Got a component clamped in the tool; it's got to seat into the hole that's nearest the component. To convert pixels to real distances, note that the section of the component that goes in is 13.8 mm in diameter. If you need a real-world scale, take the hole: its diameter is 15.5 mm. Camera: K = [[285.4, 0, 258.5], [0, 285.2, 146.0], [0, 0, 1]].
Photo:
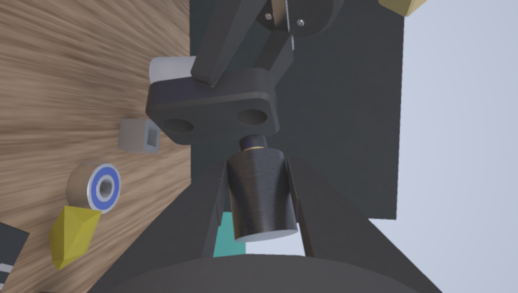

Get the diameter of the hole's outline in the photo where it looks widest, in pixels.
30 px

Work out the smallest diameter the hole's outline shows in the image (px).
16 px

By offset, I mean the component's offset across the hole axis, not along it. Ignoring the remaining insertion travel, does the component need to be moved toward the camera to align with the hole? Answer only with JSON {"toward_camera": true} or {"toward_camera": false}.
{"toward_camera": true}

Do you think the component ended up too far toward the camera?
No

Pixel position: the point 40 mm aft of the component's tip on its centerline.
[264, 221]

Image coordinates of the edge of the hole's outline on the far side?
[251, 125]

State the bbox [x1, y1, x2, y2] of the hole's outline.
[236, 109, 266, 125]

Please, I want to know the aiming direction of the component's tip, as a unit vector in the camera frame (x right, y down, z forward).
[-0.14, -0.90, 0.41]

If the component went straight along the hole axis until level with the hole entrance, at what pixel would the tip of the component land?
[251, 120]

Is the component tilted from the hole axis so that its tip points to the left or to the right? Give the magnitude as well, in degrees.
Left, 6 deg

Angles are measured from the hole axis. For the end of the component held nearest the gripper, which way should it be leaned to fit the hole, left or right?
left

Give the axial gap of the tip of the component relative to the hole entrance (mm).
11.9 mm

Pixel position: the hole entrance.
[251, 117]

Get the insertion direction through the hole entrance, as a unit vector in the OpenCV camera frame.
[-0.03, -0.90, 0.43]

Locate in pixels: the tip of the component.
[252, 140]

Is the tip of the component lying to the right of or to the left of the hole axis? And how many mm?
0.0 mm
